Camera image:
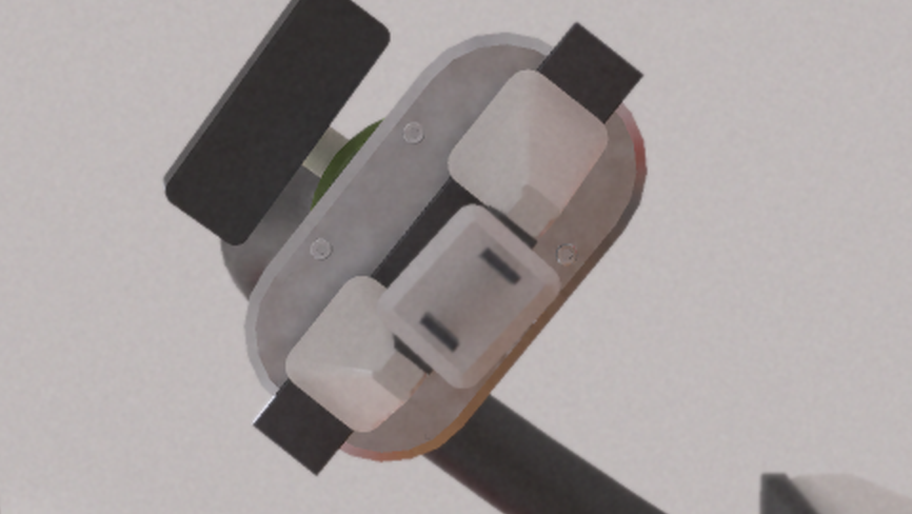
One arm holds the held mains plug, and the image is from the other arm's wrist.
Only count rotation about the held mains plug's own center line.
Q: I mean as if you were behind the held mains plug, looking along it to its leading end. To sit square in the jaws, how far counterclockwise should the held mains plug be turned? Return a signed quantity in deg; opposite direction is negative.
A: -3

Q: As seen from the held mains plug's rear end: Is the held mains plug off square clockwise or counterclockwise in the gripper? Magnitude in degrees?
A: Counterclockwise, 3°
